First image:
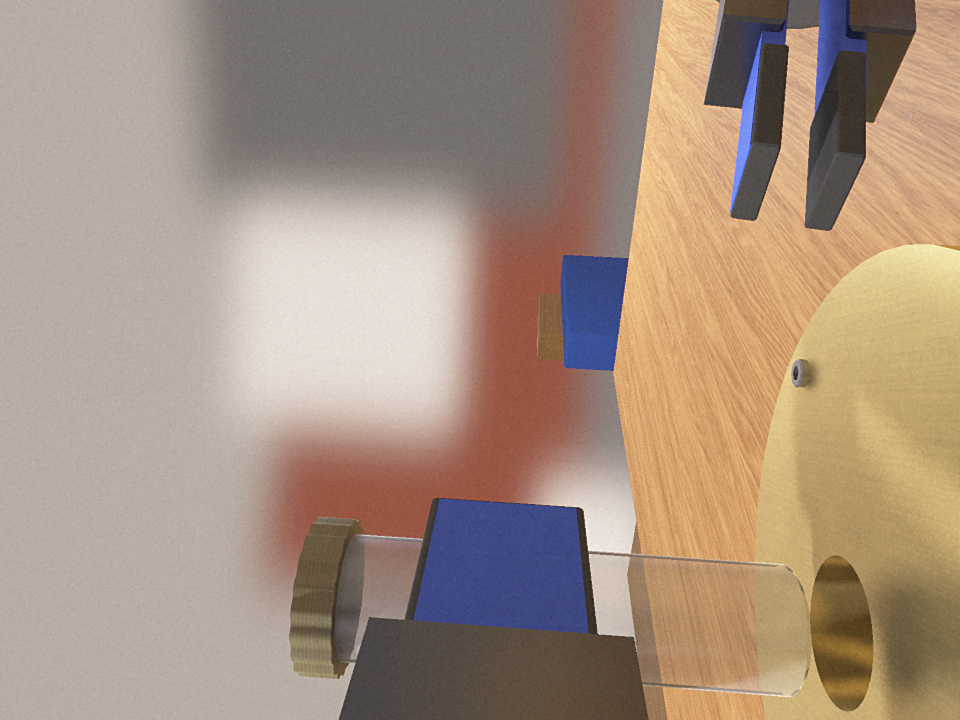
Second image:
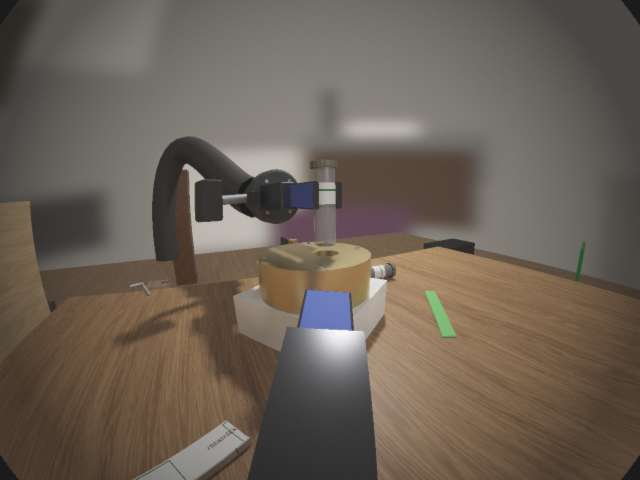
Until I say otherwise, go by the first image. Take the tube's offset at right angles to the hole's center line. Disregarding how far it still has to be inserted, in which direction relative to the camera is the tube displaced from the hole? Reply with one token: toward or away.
toward
